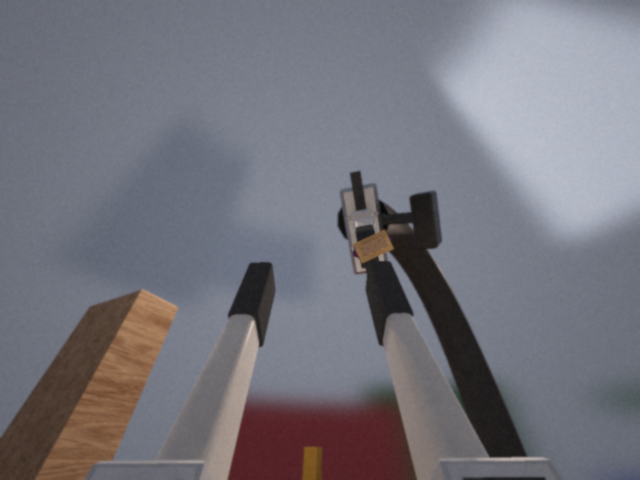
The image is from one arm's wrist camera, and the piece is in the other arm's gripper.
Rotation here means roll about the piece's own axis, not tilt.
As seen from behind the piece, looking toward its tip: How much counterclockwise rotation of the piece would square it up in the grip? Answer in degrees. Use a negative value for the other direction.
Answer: 16
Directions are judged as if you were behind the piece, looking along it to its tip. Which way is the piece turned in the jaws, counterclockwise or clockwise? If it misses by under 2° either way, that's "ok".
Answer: Clockwise
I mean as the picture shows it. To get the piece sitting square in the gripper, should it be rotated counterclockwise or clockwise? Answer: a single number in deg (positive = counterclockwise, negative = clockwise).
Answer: -16
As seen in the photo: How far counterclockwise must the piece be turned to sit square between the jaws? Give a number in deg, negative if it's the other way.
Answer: -16
